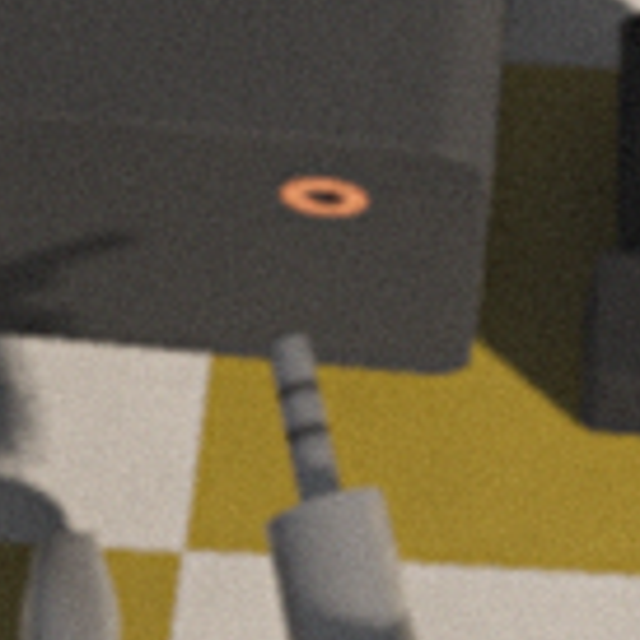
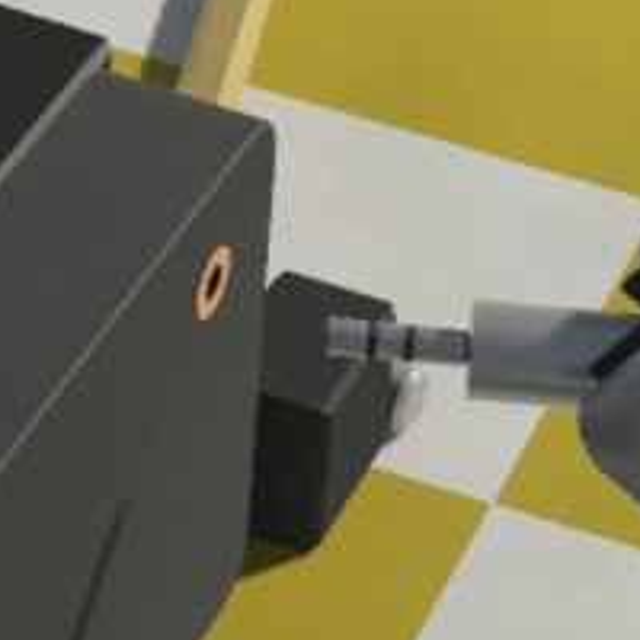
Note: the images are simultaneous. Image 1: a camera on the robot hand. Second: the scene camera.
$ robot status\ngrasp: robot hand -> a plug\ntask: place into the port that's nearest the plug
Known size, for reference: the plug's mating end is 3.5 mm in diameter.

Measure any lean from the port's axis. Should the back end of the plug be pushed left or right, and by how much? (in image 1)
Left, 20.6°
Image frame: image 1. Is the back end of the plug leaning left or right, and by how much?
Right, 20.6°
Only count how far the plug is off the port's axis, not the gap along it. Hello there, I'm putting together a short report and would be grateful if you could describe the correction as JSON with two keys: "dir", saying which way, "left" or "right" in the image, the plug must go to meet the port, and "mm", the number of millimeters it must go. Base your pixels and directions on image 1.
{"dir": "right", "mm": 1.6}
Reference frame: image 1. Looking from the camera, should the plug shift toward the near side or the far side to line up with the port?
Near side
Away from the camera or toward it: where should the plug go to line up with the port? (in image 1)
Toward it
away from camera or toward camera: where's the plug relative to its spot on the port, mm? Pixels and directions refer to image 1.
away from camera, 0.7 mm
